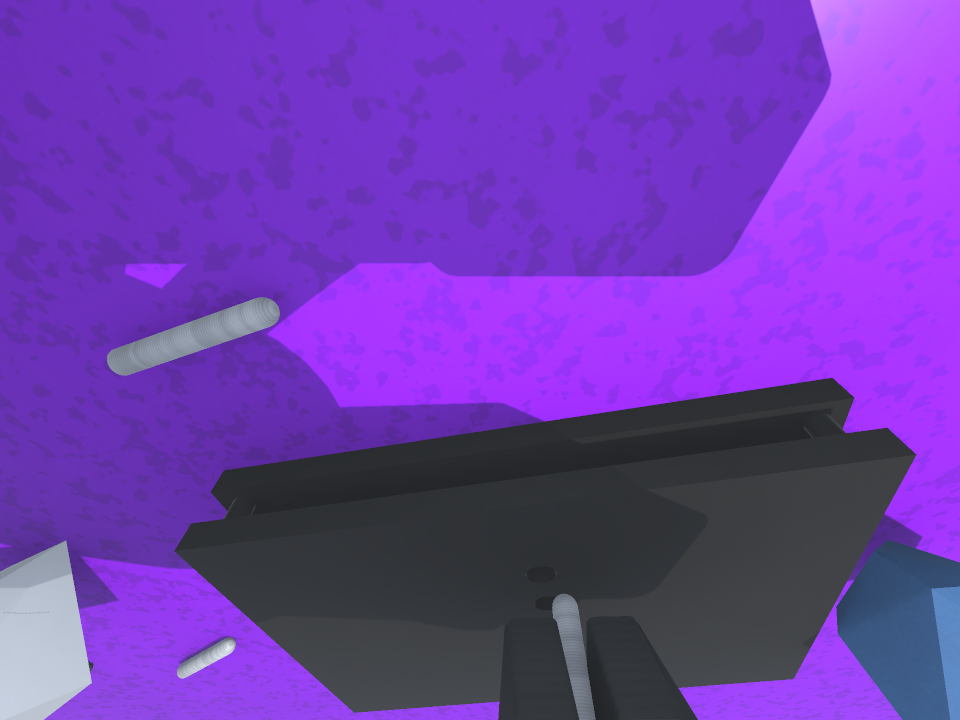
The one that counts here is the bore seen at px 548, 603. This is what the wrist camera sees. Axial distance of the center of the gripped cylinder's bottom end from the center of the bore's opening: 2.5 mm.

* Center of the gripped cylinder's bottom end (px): (563, 595)
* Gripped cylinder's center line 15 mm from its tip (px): (574, 678)
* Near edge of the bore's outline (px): (547, 596)
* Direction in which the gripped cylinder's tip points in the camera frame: [0.01, -0.61, 0.79]
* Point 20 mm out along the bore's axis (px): (561, 710)
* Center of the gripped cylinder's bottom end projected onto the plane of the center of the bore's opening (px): (561, 583)
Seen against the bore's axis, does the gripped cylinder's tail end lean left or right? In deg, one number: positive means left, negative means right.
1.2
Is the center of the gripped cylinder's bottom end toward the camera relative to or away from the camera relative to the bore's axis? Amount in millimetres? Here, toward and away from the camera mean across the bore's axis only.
9 mm toward
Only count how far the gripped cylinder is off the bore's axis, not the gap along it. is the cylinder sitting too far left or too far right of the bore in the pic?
too far right
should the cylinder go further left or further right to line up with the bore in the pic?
further left
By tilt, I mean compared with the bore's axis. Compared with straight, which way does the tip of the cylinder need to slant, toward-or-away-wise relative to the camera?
Away from the camera
